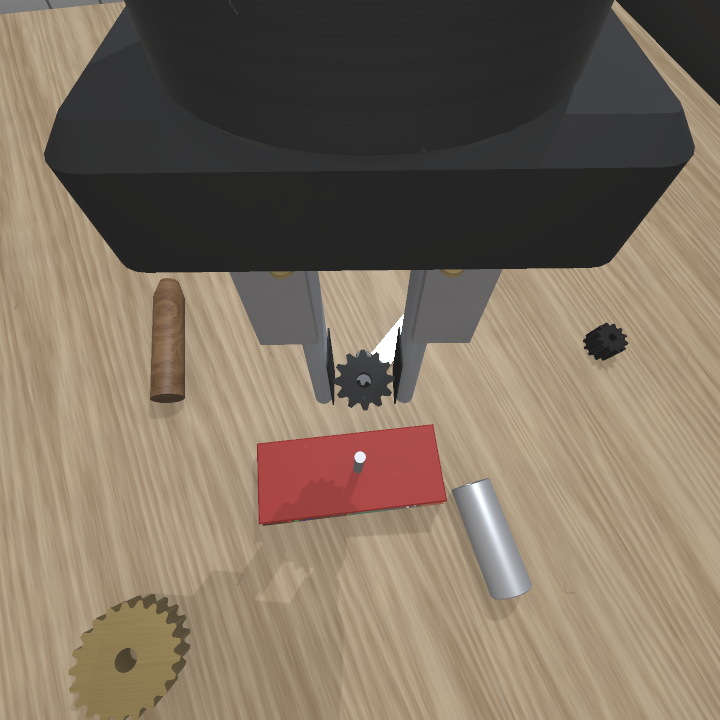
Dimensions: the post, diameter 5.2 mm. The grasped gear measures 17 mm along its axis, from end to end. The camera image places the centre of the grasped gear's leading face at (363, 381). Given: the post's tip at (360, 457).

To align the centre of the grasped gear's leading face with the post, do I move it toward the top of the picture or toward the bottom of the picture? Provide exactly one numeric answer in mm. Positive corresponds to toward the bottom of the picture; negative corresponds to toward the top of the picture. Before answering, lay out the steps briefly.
Leading end at (363, 381), post at (360, 457)
Gap along the axis ≈ 18.1 mm
Pushed straight on, it lands at (362, 393)
Its miss has a component of 64.1 px toward the top of the picture
Scale that way ≈ 2.07 px/mm
Offset = 64.1 / 2.07 = 31.0 mm
=> 31.0
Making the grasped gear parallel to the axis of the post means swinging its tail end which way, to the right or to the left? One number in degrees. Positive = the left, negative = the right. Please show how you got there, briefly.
Leading end at (363, 381)
10 mm back along its center line: (363, 380)
If it were straight, that would be at (364, 374)
The difference has a component of 0.6 px to the left
At about 2.36 px/mm, that's 0.6 / 2.36 = 0.3 mm
Its tail end leans asin(0.3 / 10) = 2° that way, so its leading end points to the right
=> -2
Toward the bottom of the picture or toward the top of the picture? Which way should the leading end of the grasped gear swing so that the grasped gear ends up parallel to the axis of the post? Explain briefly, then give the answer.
Leading end at (363, 381)
10 mm back along its center line: (363, 380)
If it were straight, that would be at (364, 374)
The difference has a component of 5.9 px toward the bottom of the picture
At about 2.24 px/mm, that's 5.9 / 2.24 = 2.6 mm
Its tail end leans asin(2.6 / 10) = 15° that way, so its leading end points toward the top of the picture
=> down
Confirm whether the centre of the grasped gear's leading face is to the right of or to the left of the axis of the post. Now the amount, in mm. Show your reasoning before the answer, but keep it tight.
Leading end at (363, 381), post at (360, 457)
Gap along the axis ≈ 18.1 mm
Pushed straight on, it lands at (362, 393)
Its miss has a component of 2.3 px to the right
Scale that way ≈ 2.09 px/mm
Offset = 2.3 / 2.09 = 1.1 mm
=> 1.1 mm right
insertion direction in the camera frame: [-0.02, 0.35, 0.94]
